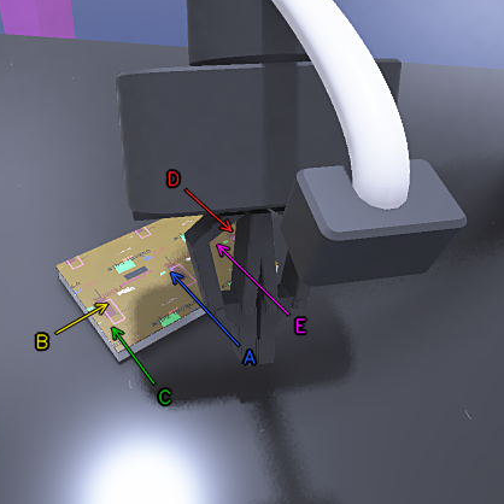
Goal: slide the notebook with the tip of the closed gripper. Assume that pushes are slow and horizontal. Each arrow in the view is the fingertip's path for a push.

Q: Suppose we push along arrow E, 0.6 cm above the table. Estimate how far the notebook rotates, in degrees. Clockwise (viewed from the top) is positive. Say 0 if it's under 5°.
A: -32
